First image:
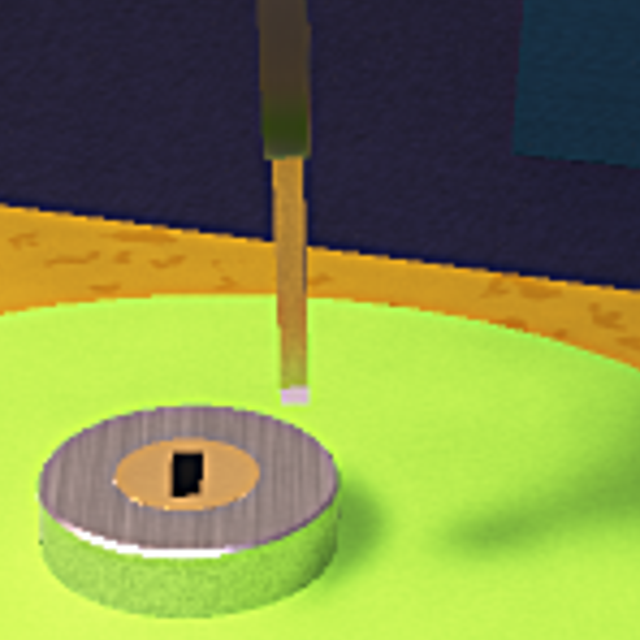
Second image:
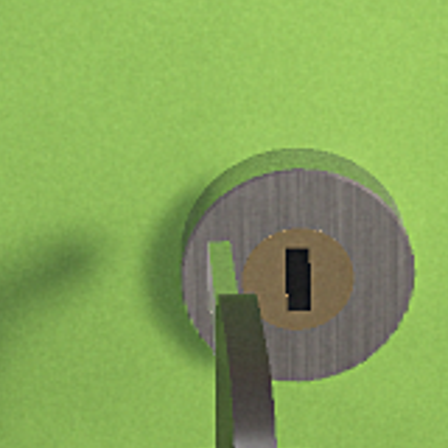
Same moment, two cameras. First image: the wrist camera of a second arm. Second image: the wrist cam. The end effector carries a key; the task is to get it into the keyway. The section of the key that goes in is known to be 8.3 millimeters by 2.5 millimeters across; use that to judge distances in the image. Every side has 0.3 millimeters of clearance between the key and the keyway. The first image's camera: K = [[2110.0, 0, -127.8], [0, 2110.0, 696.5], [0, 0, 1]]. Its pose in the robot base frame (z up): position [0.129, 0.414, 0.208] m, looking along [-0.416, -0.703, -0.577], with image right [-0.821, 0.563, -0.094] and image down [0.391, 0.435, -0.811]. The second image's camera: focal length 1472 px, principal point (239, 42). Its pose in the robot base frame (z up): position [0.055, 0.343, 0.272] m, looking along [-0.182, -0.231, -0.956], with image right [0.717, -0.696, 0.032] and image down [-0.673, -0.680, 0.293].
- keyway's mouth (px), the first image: (186, 474)
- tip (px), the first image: (295, 398)
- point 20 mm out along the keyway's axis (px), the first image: (184, 290)
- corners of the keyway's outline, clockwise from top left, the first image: (172, 452), (203, 452), (201, 496), (169, 496)
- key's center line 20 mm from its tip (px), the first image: (289, 189)
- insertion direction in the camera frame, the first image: [0.09, 0.81, 0.58]
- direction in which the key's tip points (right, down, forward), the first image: [0.13, 0.84, 0.53]
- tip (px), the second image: (217, 261)
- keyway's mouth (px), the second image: (298, 279)
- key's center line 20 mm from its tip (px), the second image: (229, 353)
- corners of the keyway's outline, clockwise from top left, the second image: (285, 248), (309, 247), (310, 310), (286, 311)
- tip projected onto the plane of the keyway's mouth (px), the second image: (215, 215)
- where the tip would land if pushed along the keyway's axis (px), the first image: (292, 521)
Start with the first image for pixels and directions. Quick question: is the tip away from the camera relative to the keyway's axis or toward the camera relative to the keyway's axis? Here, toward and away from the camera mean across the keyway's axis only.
toward
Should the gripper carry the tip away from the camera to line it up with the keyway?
yes
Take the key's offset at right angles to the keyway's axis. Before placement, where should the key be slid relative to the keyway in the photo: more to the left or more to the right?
It should be slid more to the left.
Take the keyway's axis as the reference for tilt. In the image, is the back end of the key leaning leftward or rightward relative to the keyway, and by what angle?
Leftward, 3°
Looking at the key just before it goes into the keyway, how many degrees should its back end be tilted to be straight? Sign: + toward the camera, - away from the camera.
+3°
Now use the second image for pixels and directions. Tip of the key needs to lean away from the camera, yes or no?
Yes
